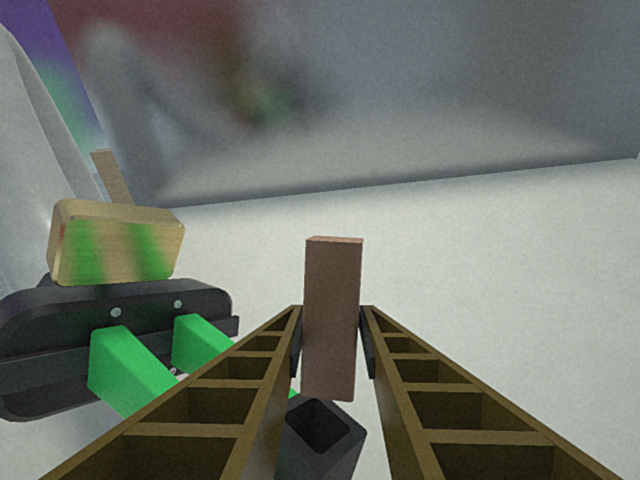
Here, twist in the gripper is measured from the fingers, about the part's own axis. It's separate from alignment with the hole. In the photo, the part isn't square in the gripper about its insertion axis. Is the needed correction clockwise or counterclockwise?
Counterclockwise

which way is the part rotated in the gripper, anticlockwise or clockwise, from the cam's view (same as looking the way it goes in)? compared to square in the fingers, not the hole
clockwise

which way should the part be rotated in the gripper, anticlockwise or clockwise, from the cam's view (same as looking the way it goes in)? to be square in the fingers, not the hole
anticlockwise

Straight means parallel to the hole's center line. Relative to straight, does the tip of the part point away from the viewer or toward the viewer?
toward

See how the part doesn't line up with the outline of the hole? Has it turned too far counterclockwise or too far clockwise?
counterclockwise

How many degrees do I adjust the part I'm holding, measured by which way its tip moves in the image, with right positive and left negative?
-14°
